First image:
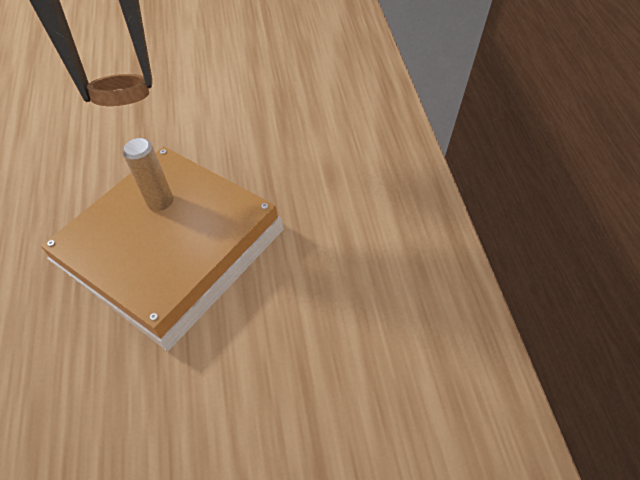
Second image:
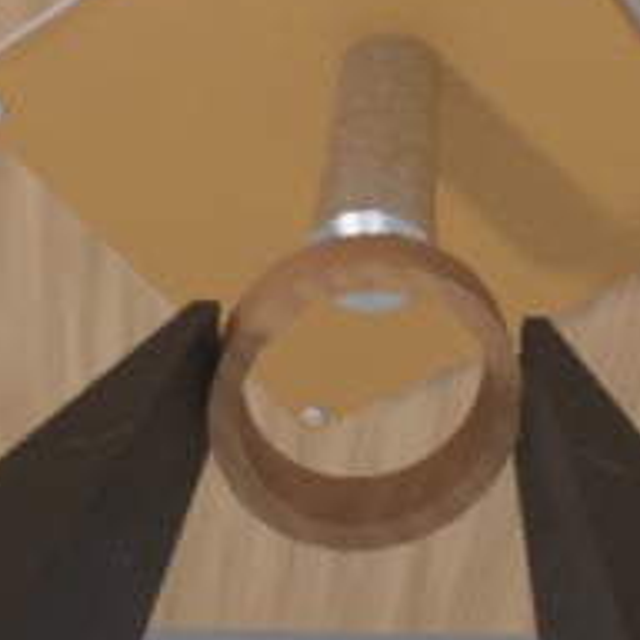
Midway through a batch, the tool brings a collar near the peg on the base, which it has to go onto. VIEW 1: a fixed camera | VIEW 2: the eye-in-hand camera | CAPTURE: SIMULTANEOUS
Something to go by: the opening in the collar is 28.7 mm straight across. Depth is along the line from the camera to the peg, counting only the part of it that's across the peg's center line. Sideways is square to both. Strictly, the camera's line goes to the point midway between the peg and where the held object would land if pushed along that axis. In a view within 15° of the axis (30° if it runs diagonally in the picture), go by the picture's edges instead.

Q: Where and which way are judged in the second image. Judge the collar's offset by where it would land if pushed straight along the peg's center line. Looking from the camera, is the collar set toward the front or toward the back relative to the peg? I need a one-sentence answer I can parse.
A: It is set toward the front.
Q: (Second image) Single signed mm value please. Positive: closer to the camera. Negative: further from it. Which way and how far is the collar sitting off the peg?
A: 13.3
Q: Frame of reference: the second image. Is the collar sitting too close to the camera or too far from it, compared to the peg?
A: Too close
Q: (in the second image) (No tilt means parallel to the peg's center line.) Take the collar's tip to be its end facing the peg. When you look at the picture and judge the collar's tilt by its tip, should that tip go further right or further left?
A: The tip should go further right.
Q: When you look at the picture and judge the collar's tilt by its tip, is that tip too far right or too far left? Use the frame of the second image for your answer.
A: The tip is too far left.
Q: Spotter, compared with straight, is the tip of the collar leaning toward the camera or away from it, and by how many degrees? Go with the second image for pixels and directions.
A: Away from the camera, 17.1°
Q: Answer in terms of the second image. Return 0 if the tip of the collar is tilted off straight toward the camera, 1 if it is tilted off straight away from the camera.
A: 1
